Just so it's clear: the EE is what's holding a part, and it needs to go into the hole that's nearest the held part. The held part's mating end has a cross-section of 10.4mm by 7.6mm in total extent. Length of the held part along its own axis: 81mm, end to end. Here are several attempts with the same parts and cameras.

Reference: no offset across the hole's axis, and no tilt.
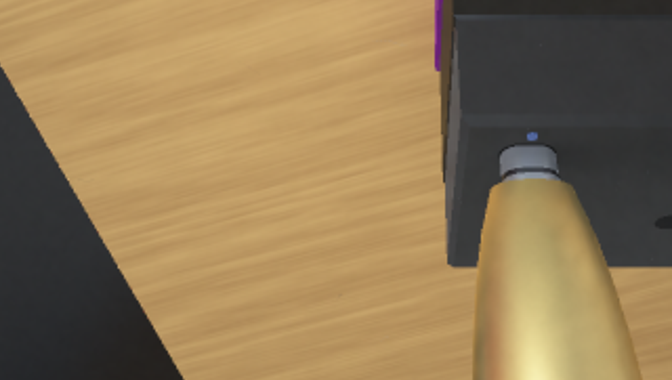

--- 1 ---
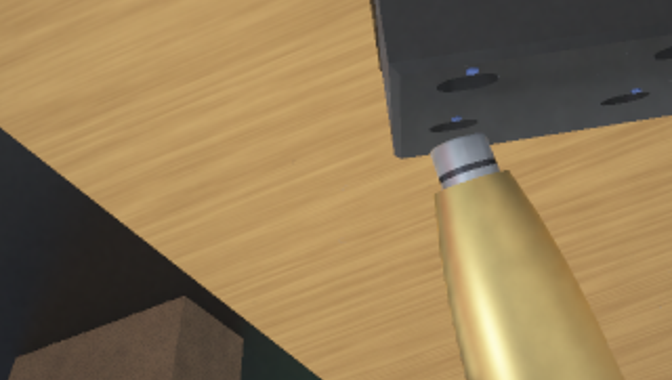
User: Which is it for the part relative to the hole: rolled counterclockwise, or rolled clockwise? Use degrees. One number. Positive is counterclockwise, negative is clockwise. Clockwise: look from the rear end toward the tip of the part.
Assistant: -28
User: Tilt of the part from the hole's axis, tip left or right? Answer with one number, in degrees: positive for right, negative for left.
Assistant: -10

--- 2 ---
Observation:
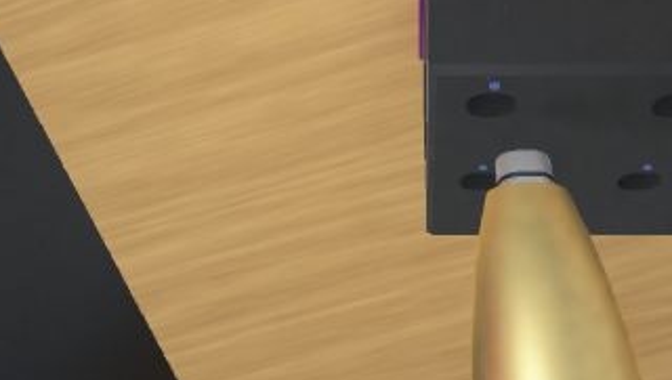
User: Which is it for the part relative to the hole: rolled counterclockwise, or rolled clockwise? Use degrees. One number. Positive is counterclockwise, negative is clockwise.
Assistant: 0
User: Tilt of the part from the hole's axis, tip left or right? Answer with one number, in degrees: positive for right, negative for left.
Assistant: -1

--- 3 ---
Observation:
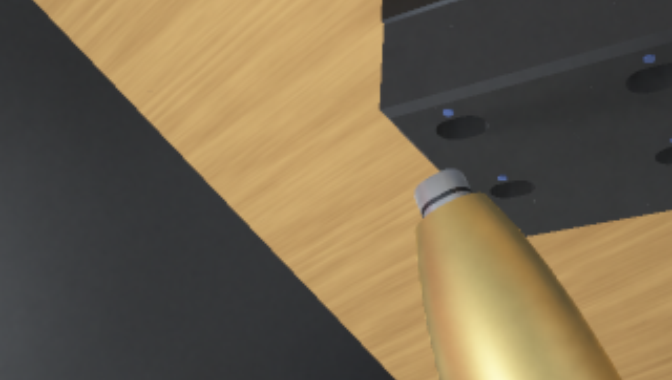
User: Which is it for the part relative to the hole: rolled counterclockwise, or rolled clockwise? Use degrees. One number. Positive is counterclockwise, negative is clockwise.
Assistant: -8
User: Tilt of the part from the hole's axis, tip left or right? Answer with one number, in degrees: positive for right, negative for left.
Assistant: -20
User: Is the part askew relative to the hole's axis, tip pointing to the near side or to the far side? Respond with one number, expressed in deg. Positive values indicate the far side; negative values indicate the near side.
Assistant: 9
